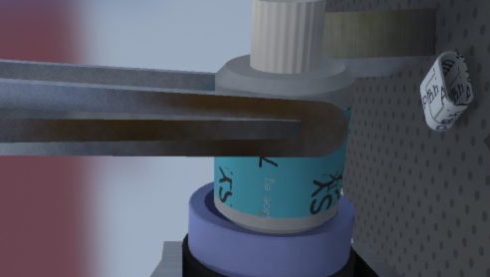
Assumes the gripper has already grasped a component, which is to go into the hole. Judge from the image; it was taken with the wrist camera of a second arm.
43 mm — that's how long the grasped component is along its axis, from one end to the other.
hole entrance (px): (270,202)
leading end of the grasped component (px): (274,208)
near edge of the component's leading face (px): (273,233)
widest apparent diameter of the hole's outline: 134 px
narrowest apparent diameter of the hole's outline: 50 px
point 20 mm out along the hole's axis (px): (277,115)
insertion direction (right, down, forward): [-0.01, 0.90, 0.44]
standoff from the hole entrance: 0.0010 m
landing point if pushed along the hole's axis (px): (274,212)
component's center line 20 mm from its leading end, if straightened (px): (282,117)
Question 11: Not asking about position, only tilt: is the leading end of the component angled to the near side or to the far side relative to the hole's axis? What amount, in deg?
4° to the far side
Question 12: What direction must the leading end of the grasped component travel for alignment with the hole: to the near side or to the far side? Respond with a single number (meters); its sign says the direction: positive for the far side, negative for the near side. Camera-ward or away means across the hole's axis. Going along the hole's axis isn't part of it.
0.0059
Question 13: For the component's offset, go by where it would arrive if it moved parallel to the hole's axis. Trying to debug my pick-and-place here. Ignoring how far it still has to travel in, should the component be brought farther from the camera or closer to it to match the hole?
Farther
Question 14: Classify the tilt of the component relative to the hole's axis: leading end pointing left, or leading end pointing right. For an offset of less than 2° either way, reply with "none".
none
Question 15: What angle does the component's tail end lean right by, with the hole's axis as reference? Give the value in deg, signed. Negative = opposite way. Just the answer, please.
-1
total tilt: 4°
